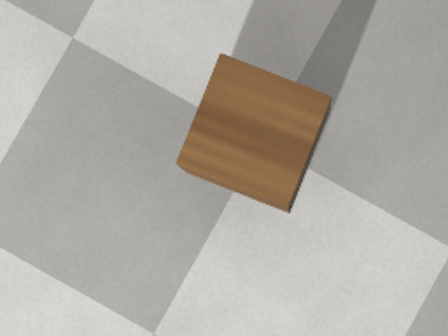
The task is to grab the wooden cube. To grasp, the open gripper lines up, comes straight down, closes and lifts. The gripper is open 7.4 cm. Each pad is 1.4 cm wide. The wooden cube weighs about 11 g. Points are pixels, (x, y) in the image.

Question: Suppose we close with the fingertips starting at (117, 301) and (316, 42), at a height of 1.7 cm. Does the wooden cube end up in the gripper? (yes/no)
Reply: yes
